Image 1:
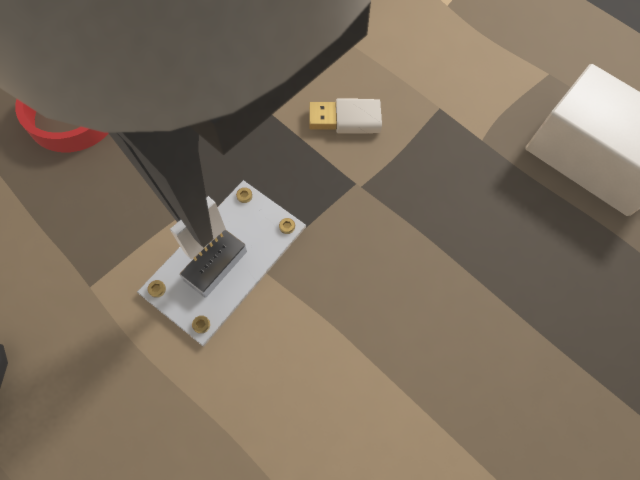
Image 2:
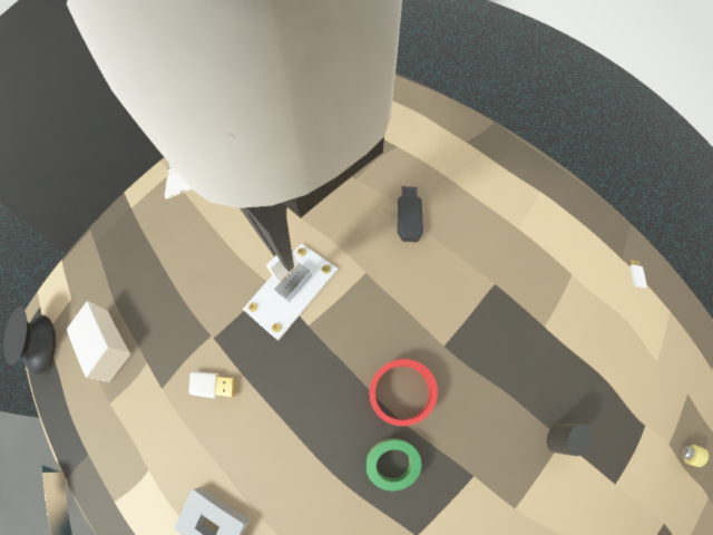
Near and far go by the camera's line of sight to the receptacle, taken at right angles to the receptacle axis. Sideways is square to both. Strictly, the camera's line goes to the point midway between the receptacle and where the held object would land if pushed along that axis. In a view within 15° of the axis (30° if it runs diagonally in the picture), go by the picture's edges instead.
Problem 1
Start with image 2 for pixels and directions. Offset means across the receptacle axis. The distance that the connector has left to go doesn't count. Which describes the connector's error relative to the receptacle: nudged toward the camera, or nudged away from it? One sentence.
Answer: It's nudged toward the camera.

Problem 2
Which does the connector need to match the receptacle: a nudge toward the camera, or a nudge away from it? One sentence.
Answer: It needs a nudge away from the camera.

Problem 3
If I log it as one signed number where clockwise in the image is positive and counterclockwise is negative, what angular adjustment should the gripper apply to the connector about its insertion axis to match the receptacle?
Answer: -5.9°

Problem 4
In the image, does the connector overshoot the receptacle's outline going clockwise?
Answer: Yes.
